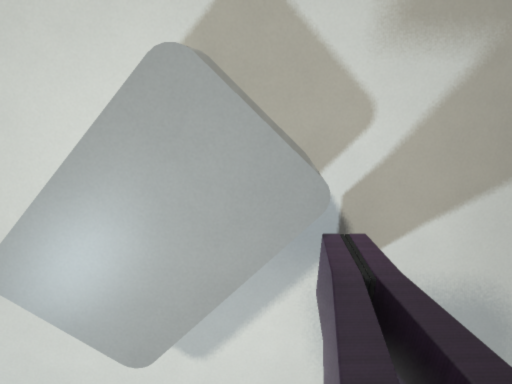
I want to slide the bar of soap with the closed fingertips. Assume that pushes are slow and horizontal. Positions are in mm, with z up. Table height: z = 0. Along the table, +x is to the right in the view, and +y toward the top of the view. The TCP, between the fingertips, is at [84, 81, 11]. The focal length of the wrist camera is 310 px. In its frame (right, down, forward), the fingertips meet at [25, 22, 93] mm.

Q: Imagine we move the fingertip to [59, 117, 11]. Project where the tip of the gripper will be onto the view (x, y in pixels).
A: [256, 146]

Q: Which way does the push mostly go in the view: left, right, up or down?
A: up

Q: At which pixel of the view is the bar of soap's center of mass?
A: [162, 218]

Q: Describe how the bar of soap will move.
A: It slides, and turns counterclockwise by about 30° (seen from above).
